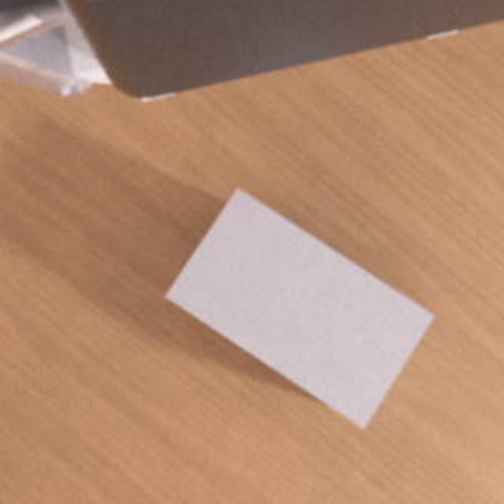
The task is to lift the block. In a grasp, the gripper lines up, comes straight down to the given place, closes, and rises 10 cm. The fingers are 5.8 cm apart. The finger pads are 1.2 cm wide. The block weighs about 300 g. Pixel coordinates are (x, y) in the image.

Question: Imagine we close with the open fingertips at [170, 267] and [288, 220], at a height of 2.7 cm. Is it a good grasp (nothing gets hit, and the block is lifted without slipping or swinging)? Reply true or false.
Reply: false
